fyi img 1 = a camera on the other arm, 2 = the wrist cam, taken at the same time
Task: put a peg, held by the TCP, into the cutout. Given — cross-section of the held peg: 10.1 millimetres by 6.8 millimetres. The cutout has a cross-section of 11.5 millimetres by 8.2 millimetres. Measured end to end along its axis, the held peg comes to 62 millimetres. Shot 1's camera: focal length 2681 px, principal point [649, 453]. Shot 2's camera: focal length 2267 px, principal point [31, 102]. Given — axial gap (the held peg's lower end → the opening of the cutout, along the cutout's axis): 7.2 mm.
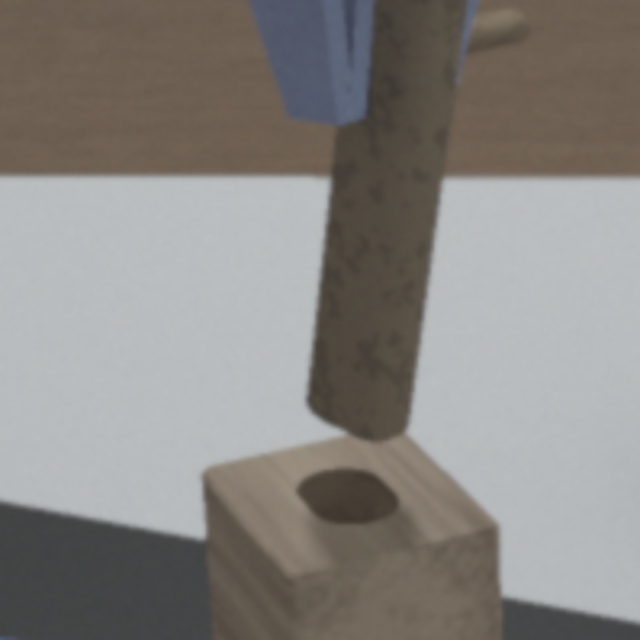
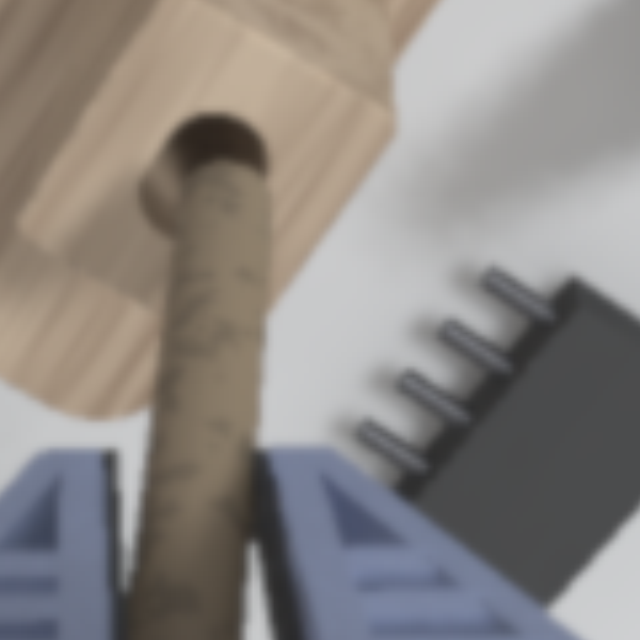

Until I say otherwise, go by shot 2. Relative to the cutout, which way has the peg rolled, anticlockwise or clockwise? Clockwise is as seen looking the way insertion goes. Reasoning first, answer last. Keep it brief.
Across its tip, its midline runs from [188, 215] to [263, 217]
Matched to the cutout, that would run from [194, 198] to [258, 233]
So it's rolled about 31° anticlockwise
So: anticlockwise
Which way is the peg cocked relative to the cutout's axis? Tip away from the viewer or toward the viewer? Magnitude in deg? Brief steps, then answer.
Tip at [226, 216]
30 mm back along its center line: [199, 486]
If it were straight, that would be at [207, 409]
The difference has a component of 81.5 px away from the viewer
At about 14.41 px/mm, that's 81.5 / 14.41 = 5.7 mm
Its back end leans asin(5.7 / 30) = 11° that way, so its tip points toward the viewer
So: toward, 11°
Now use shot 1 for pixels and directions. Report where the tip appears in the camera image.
[357, 417]
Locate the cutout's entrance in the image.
[347, 495]
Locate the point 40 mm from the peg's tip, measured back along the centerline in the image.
[406, 20]
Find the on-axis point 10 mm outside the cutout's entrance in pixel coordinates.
[343, 398]
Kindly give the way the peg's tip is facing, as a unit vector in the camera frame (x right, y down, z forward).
[-0.16, 0.82, 0.55]
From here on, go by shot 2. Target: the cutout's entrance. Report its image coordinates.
[203, 178]
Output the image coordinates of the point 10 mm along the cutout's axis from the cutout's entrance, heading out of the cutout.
[197, 231]
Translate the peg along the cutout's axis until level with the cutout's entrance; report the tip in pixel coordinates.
[229, 179]
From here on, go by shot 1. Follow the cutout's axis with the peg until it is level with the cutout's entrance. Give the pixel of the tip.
[360, 487]
